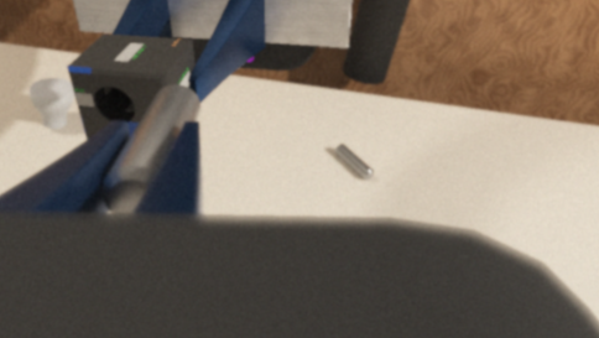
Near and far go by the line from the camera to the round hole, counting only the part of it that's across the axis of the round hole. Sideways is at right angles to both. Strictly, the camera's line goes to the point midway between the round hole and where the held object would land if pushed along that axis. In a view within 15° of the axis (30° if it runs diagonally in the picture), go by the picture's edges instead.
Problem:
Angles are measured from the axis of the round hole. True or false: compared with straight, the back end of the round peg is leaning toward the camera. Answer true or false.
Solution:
true
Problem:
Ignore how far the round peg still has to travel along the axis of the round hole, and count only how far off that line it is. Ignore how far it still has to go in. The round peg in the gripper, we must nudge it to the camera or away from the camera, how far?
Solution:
Away from the camera, 20.7 mm.
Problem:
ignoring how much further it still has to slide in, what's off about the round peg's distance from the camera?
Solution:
it's too close
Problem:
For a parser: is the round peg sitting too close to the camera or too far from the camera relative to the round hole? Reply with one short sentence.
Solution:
It is too close to the camera.
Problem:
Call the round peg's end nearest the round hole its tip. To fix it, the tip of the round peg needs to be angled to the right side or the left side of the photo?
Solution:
It needs to be angled to the right side.
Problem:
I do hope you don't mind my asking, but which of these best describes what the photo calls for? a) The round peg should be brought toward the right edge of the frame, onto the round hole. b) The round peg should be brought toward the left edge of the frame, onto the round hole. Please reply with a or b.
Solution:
b
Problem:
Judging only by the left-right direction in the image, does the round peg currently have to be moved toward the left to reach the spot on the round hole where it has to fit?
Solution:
Yes
